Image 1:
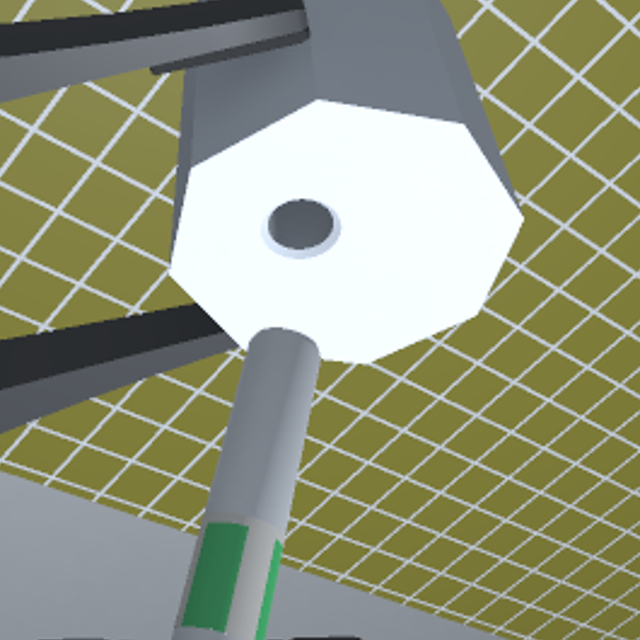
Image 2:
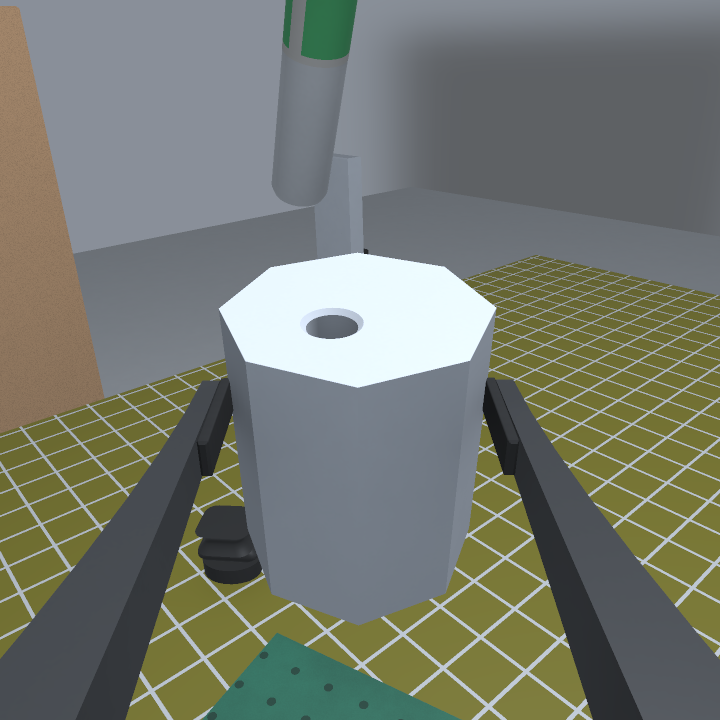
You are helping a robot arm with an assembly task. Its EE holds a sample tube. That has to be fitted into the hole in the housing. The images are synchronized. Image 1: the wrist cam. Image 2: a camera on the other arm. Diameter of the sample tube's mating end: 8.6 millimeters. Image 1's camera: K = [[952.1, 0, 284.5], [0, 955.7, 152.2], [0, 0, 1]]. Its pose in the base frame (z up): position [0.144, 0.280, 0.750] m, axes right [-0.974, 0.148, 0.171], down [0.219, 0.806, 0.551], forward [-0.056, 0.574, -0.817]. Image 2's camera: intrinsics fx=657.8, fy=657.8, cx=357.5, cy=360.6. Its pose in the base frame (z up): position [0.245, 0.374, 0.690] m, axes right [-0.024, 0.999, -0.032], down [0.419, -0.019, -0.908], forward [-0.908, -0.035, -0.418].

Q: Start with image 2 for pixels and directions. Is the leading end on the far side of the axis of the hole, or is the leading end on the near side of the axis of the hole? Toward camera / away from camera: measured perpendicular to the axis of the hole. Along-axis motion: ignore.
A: Near side
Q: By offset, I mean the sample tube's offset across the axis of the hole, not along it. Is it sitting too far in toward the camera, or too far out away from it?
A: Too far in toward the camera
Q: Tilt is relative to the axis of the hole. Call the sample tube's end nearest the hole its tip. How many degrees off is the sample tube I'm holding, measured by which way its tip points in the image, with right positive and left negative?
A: -8.5°
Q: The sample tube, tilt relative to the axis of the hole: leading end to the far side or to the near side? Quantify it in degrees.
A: 16.8° to the far side
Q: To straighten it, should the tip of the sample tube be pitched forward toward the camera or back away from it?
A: The tip should be pitched forward toward the camera.
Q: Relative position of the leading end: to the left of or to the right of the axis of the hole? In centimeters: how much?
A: 0.45 cm left
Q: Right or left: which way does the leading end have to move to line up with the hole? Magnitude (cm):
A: 0.45 cm right
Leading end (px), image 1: (286, 345)
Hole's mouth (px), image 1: (301, 229)
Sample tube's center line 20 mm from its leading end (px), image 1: (247, 514)
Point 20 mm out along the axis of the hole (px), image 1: (310, 337)
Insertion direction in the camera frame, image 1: [-0.04, -0.60, 0.80]
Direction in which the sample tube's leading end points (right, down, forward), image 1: [0.20, -0.74, 0.64]
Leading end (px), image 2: (299, 191)
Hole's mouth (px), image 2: (331, 322)
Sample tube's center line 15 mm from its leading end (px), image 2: (309, 99)
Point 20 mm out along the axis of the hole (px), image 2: (328, 214)
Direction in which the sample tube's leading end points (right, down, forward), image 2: [-0.16, 0.65, 0.74]
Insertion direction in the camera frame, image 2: [0.00, 0.84, 0.54]
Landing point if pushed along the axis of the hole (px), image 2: (306, 329)
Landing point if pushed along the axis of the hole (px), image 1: (278, 208)
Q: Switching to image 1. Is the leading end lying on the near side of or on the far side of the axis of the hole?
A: Near side
